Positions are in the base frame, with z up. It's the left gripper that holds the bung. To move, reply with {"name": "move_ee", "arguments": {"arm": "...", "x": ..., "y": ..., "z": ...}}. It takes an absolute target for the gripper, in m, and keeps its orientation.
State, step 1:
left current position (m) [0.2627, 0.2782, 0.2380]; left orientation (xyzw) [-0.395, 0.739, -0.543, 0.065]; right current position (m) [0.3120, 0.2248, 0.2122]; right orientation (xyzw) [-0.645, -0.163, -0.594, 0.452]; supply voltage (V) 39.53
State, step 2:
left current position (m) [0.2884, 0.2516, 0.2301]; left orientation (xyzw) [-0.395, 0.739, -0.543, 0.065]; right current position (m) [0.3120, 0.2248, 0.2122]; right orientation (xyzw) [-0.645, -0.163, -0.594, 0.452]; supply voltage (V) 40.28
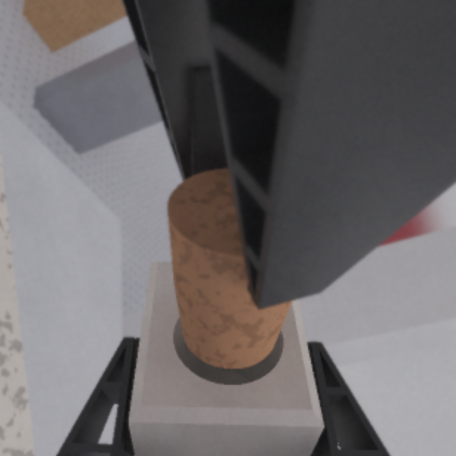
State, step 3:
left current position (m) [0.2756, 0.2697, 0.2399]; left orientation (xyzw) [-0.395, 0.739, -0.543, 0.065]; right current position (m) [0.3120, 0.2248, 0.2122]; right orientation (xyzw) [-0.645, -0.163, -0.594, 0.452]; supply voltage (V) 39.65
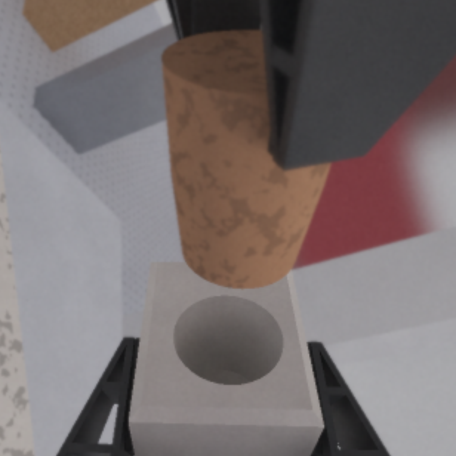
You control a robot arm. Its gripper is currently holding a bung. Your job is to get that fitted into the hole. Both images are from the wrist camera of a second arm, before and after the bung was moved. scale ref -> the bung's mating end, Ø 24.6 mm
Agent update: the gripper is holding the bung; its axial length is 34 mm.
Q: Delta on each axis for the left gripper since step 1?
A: [0.0129, -0.0085, 0.0019]

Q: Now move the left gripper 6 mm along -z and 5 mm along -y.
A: {"name": "move_ee", "arguments": {"arm": "left", "x": 0.2756, "y": 0.2647, "z": 0.2339}}
